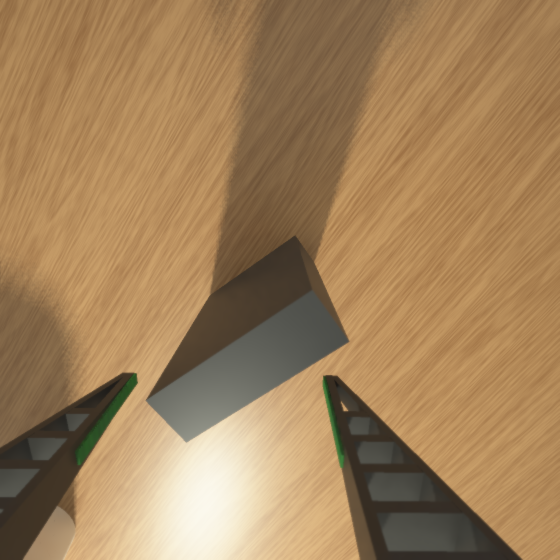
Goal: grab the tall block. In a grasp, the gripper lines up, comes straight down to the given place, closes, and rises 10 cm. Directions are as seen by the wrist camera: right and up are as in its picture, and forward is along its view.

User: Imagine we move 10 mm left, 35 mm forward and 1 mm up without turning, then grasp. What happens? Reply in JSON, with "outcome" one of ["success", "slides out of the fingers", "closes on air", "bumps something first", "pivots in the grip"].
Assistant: {"outcome": "slides out of the fingers"}

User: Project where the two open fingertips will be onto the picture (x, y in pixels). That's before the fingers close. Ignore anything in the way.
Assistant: (147, 353) and (290, 355)

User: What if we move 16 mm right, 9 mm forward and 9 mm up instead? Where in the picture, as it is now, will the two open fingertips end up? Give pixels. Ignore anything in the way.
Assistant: (188, 347) and (360, 349)

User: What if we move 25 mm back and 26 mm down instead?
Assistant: (98, 498) and (334, 500)

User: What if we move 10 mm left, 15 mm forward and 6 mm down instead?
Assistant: (129, 382) and (293, 384)
